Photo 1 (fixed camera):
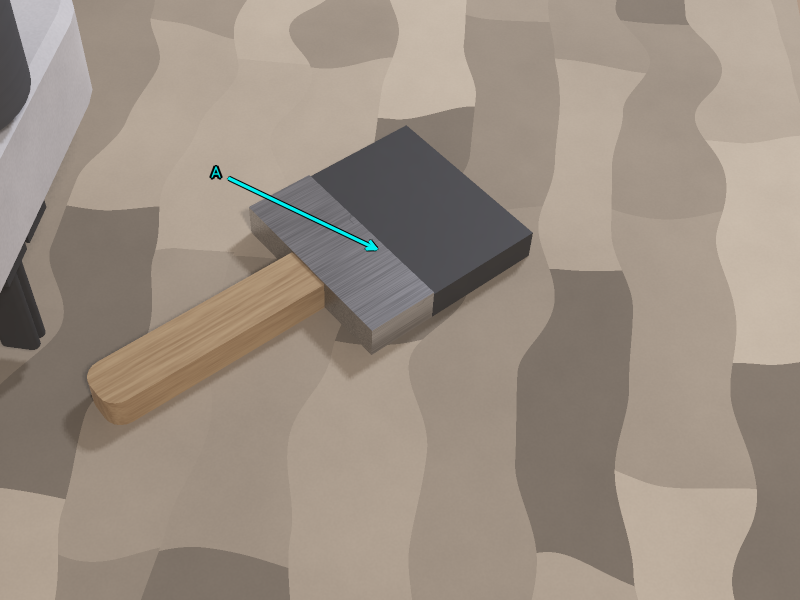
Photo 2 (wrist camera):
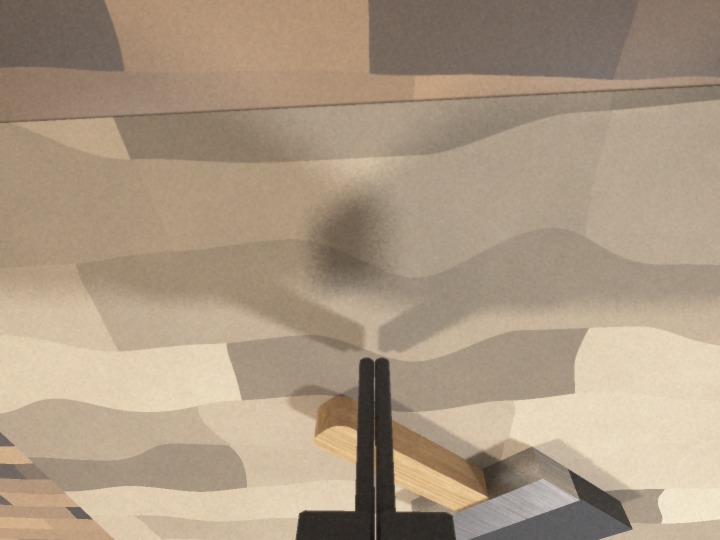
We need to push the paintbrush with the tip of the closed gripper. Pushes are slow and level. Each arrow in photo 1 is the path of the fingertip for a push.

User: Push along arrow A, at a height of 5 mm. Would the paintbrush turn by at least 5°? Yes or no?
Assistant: Yes
